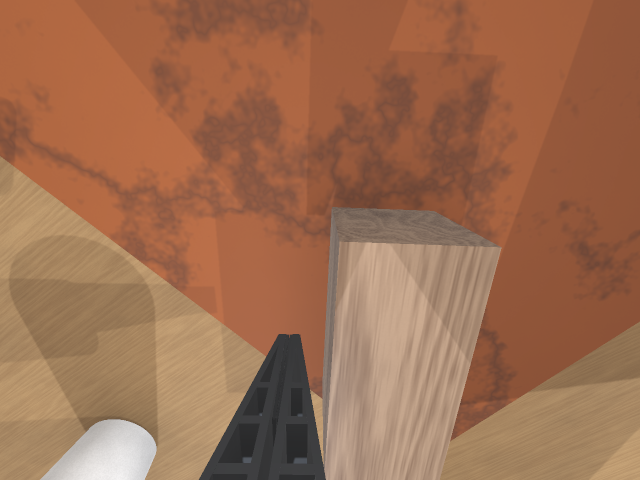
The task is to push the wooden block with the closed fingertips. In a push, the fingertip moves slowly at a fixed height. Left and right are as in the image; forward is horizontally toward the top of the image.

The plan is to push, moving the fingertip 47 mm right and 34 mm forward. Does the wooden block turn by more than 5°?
Yes
